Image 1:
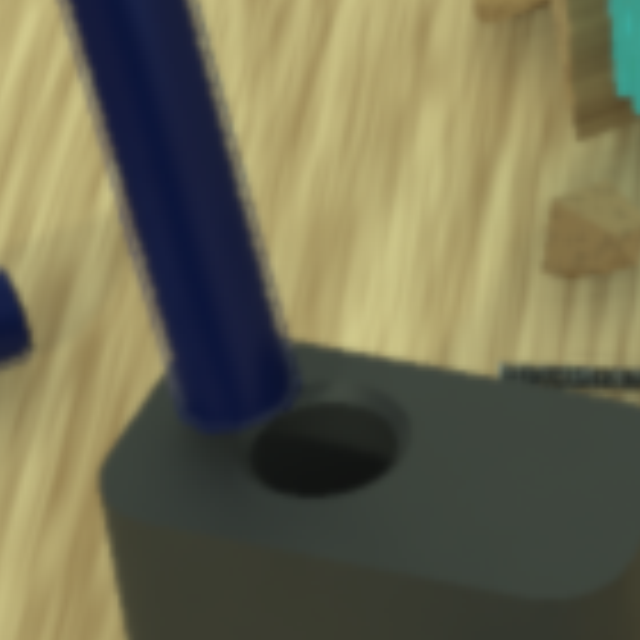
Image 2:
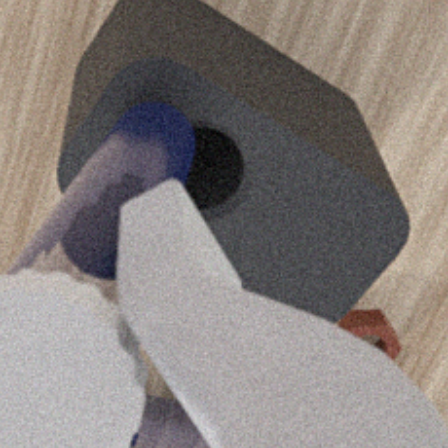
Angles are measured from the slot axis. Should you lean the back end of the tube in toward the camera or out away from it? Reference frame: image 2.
away
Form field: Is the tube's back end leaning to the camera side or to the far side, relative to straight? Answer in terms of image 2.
The back end leans 13° to the camera side.
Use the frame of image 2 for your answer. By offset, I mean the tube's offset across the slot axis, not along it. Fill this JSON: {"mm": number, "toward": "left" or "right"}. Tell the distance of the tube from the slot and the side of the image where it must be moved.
{"mm": 8.4, "toward": "right"}
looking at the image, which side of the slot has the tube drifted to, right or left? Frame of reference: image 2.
left
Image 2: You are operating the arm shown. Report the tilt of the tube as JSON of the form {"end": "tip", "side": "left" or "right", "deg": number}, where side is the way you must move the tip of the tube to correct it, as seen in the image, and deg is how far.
{"end": "tip", "side": "left", "deg": 5}
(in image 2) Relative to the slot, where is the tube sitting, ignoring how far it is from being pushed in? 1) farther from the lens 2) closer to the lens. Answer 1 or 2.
2
